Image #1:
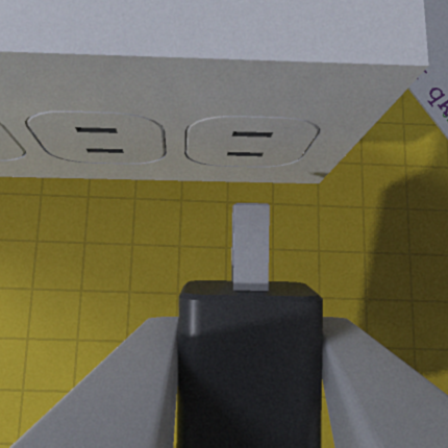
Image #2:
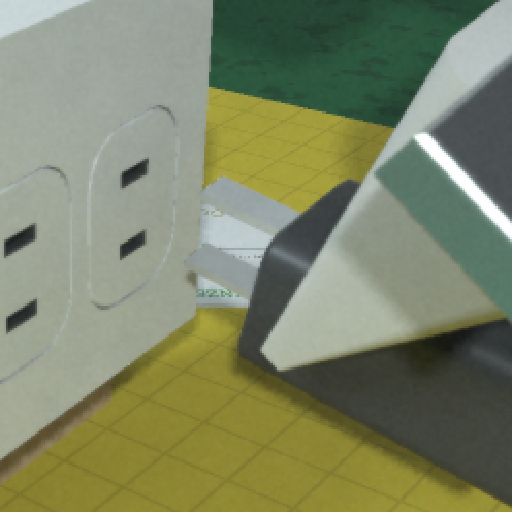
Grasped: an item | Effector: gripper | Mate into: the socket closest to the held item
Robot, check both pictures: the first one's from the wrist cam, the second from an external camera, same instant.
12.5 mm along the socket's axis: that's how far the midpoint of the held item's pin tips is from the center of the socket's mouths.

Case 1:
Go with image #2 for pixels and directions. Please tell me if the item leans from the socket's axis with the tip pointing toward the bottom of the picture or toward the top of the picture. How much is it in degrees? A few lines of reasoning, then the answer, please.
Tip at (201, 220)
30 mm back along its center line: (374, 308)
If it were straight, that would be at (383, 272)
The difference has a component of 36.8 px toward the bottom of the picture
At about 7.01 px/mm, that's 36.8 / 7.01 = 5.2 mm
Its tail end leans asin(5.2 / 30) = 10° that way, so its tip points toward the top of the picture
Answer: Up, 10 degrees

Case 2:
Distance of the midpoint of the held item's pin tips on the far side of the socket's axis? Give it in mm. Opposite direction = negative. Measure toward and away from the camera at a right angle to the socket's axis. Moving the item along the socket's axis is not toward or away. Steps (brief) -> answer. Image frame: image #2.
Image #2: tip at (201, 220), socket at (133, 209)
Image #1: tip at (249, 203), socket at (248, 144)
Let g be the gap along the axis, d the offset away from image #2's camera, and s the offset downward in image #2
s ≈ -1.2 mm
In image #2 it looks 10.5 mm out along the axis: 0.87 g + 0.5 d = 10.5
In image #1 it looks 0.2 mm across the axis (right is positive): 0.81 d - 0.58 s = 0.2
Solving: g = 12.4 mm, d = -0.6 mm
Answer: -0.6

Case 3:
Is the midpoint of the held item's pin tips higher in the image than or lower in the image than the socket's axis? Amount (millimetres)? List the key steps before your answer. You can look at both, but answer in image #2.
Tip at (201, 220), socket at (133, 209)
Gap along the axis ≈ 12.5 mm
Pushed straight in, it lands at (134, 201)
Its miss has a component of 7.6 px toward the top of the picture
Scale that way ≈ 6.24 px/mm
Offset = 7.6 / 6.24 = 1.2 mm
Answer: Higher, 1.2 mm

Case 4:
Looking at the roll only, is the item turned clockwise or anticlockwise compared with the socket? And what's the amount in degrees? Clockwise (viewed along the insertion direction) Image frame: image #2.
Anticlockwise, 3 degrees

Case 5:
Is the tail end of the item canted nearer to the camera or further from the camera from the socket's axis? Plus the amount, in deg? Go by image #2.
Further, 6 degrees

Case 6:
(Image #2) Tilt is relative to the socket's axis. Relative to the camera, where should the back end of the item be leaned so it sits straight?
Toward the camera
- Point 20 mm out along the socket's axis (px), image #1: (249, 243)
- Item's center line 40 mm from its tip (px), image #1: (246, 410)
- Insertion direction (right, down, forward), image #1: [0.01, -0.98, 0.22]
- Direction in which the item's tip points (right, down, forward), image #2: [-0.75, -0.47, 0.47]
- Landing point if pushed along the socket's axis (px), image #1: (249, 142)

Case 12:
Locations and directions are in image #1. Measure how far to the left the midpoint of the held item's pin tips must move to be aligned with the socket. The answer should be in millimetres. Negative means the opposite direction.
+0.2

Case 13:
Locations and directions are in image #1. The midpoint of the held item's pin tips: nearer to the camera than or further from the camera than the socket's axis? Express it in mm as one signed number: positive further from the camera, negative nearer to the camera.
-1.4

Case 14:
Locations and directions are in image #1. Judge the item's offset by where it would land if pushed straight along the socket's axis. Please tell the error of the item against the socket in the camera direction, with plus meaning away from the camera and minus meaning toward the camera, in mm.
-1.4 mm
